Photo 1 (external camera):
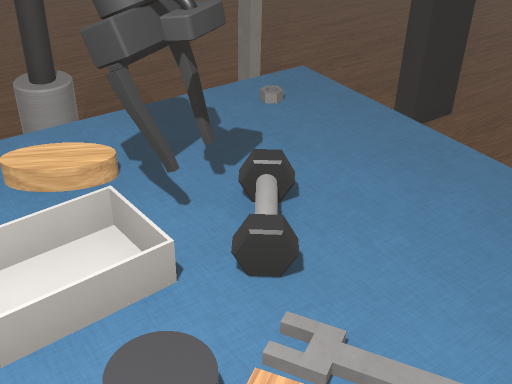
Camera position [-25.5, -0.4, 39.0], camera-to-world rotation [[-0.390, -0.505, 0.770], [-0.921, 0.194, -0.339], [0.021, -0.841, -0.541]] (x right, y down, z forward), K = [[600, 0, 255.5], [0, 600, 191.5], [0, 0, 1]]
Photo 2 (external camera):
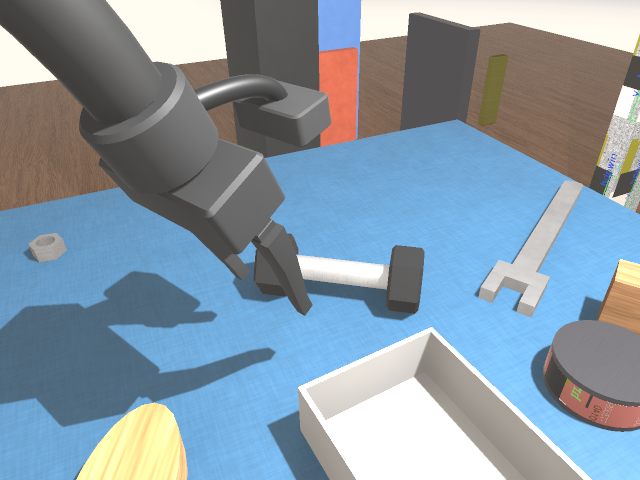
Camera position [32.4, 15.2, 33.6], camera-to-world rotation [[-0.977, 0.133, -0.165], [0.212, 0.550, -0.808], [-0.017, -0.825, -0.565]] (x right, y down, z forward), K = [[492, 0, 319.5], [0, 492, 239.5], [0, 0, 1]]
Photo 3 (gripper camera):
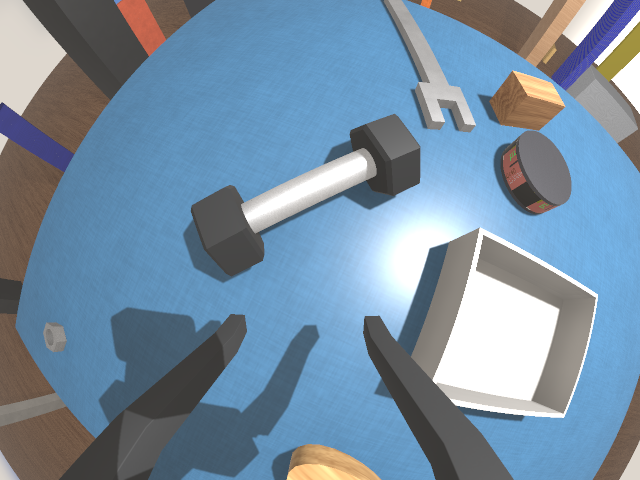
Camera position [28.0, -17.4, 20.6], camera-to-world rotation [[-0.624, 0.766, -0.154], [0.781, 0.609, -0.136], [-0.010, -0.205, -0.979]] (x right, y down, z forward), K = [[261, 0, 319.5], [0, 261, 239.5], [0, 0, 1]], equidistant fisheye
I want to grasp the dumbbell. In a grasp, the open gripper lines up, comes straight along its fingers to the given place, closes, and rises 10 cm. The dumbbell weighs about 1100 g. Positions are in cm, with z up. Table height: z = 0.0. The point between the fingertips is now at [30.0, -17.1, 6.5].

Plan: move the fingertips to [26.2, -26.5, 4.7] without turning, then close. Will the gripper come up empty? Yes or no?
Yes

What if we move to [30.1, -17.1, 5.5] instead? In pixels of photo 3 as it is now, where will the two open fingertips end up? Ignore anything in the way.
[249, 323] and [359, 324]

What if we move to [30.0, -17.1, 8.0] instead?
[237, 326] and [368, 328]

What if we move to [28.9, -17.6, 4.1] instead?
[260, 301] and [361, 301]

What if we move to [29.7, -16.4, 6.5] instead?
[258, 326] and [376, 327]

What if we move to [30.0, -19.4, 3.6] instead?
[233, 296] and [329, 298]

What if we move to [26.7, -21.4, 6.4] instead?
[227, 229] and [337, 229]

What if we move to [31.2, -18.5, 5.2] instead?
[223, 318] and [328, 322]

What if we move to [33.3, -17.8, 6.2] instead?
[205, 355] and [314, 362]
